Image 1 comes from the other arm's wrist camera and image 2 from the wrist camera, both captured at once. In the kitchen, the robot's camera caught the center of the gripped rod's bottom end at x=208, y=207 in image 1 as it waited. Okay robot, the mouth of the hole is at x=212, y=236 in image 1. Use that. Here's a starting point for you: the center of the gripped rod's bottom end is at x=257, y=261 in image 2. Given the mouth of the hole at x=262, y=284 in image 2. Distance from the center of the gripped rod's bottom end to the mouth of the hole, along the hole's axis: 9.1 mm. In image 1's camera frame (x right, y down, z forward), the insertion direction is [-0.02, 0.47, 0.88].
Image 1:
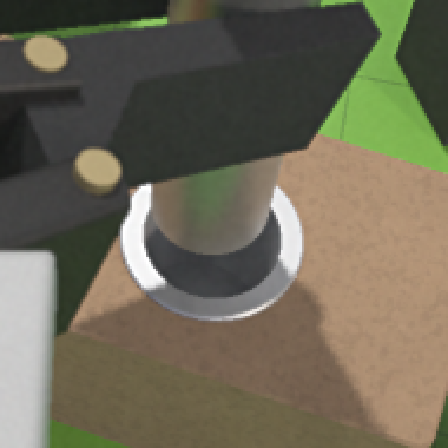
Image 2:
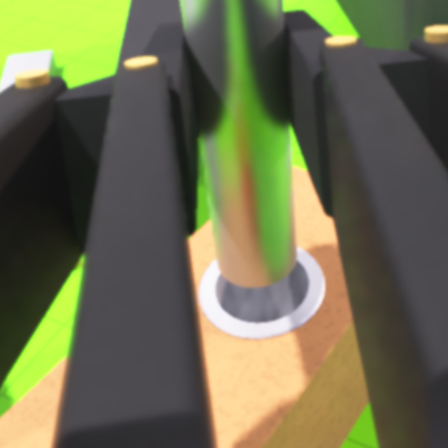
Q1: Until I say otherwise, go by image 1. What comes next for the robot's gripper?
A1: It's lined up and straight, so push it straight in.
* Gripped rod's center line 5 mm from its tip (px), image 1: x=211, y=191
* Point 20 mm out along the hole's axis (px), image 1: x=223, y=172
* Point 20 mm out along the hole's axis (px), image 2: x=256, y=223
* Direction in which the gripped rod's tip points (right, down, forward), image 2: [0.03, 0.85, 0.52]
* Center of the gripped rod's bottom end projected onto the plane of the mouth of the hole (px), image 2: x=260, y=288
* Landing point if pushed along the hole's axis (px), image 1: x=204, y=235
